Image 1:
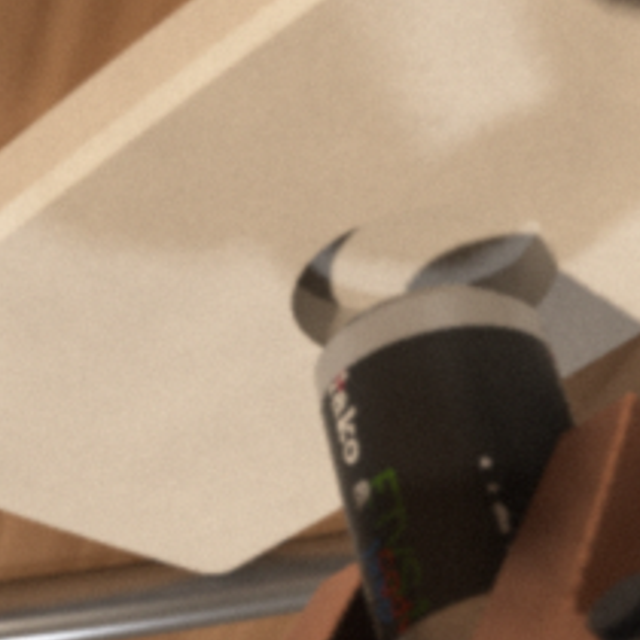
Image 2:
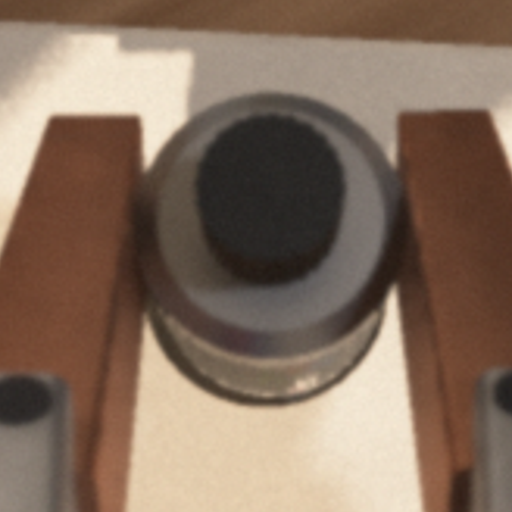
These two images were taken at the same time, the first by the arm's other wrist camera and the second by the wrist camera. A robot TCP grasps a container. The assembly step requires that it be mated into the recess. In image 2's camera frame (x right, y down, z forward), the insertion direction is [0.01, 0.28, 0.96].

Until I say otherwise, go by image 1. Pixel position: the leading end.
(425, 340)

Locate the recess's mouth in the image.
(426, 288)

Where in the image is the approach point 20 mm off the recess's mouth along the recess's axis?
(475, 476)

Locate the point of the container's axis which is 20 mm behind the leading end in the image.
(481, 537)

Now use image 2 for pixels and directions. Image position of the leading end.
(271, 289)

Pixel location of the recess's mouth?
(266, 284)

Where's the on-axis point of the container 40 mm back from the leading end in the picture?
(270, 209)

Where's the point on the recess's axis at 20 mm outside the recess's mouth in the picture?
(265, 256)

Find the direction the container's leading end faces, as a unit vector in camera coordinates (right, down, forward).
[0.01, 0.31, 0.95]

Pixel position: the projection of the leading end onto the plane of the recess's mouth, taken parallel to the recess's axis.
(271, 297)

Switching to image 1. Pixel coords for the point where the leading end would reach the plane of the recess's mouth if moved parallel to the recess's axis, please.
(412, 287)

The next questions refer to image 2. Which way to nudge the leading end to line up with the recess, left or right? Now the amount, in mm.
left, 0.6 mm

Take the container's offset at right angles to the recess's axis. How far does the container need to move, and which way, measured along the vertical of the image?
1.3 mm toward the top

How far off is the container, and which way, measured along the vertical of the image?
1.3 mm toward the bottom

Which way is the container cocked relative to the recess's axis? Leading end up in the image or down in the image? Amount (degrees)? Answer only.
down, 1 degree

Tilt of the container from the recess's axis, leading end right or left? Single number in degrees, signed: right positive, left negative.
0
